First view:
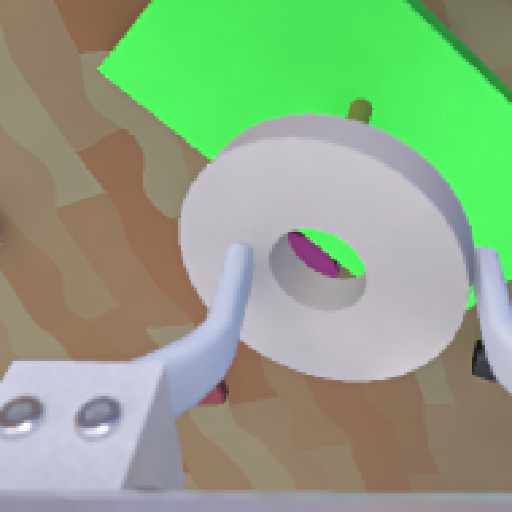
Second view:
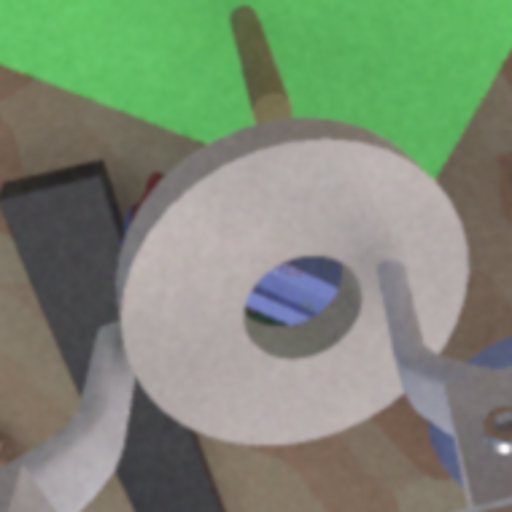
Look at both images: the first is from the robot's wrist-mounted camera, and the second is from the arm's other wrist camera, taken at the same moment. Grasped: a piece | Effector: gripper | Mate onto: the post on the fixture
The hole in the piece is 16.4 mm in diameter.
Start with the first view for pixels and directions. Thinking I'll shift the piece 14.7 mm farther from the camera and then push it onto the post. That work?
No. Swing the piece's back end 8 degrees right and 2 degrees closer to the camera, pivoting on its leading end. Then make that move, and slide it straight on.
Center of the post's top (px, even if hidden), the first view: x=329, y=220
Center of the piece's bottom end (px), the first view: x=332, y=240
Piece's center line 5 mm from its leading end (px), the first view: x=323, y=258
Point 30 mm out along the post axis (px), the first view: x=301, y=320
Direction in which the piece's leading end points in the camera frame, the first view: [0.24, -0.46, 0.85]
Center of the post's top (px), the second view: x=272, y=112
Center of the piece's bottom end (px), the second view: x=287, y=277
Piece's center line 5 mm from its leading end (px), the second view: x=297, y=296
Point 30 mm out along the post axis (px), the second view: x=300, y=202
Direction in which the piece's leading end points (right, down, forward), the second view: [-0.24, -0.38, 0.89]
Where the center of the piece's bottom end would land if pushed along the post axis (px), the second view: x=267, y=194
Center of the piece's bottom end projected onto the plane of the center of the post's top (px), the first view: x=352, y=165
